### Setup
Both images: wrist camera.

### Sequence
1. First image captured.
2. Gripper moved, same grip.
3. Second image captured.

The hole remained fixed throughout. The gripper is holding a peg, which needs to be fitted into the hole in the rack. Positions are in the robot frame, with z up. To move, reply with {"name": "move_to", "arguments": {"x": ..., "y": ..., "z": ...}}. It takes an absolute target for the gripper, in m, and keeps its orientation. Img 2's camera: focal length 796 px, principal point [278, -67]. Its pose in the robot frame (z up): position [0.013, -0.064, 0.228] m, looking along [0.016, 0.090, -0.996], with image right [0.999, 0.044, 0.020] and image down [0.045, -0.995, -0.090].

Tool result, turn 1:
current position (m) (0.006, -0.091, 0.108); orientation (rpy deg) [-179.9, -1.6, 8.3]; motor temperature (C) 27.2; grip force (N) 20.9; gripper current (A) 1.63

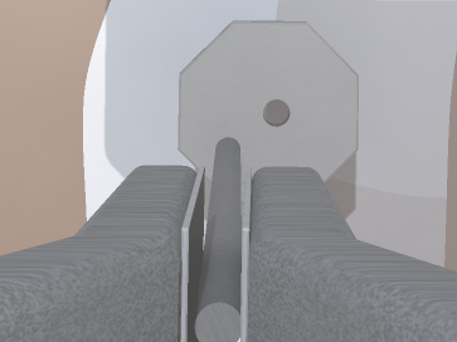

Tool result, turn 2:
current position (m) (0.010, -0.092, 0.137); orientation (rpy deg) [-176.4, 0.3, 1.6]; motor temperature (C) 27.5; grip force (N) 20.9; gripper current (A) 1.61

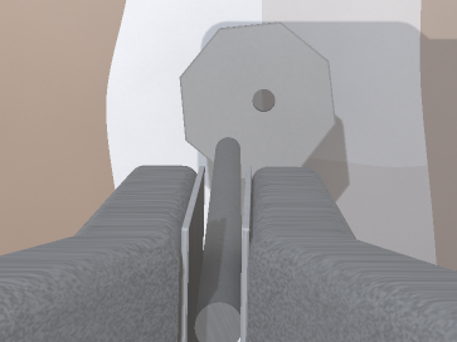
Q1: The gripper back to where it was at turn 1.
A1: {"name": "move_to", "arguments": {"x": 0.006, "y": -0.091, "z": 0.108}}
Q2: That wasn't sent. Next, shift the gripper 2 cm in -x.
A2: {"name": "move_to", "arguments": {"x": -0.010, "y": -0.092, "z": 0.137}}
